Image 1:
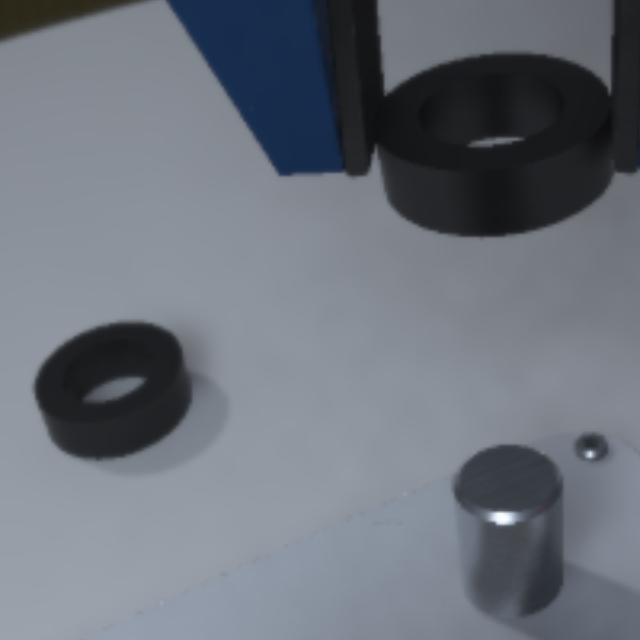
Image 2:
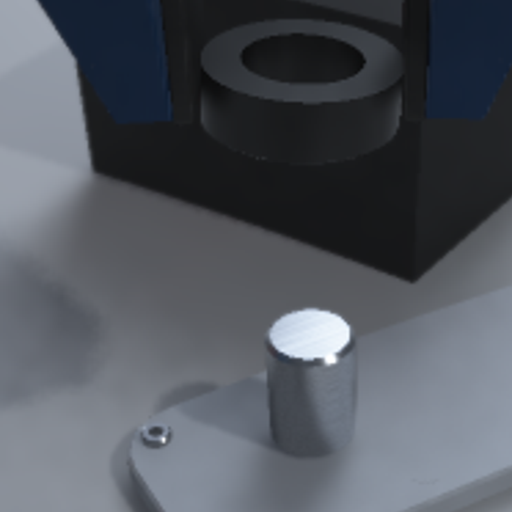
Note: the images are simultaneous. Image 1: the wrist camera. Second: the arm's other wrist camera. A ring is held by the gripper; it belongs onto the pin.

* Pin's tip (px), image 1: (507, 478)
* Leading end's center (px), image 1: (499, 173)
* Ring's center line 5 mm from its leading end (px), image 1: (493, 129)
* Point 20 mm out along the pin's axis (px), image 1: (501, 334)
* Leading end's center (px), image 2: (299, 117)
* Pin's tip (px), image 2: (310, 333)
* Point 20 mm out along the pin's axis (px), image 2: (306, 204)
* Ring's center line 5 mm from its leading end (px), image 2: (301, 77)
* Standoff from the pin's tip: 35.1 mm
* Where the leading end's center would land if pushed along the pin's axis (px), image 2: (307, 361)
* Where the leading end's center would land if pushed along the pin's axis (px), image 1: (509, 440)
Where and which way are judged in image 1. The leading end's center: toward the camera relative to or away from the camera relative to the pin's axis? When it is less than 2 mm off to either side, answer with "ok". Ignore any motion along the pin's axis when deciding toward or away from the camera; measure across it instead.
Away
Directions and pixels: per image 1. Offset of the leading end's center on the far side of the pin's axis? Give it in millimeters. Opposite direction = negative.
5.8
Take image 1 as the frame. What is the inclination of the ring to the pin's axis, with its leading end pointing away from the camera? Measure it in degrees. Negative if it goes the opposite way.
0
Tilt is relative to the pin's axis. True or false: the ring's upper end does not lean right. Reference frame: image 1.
true
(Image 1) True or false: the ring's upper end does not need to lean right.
false
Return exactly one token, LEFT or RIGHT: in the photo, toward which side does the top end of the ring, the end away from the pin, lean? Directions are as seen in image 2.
RIGHT
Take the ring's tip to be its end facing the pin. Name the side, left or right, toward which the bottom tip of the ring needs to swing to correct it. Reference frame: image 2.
right
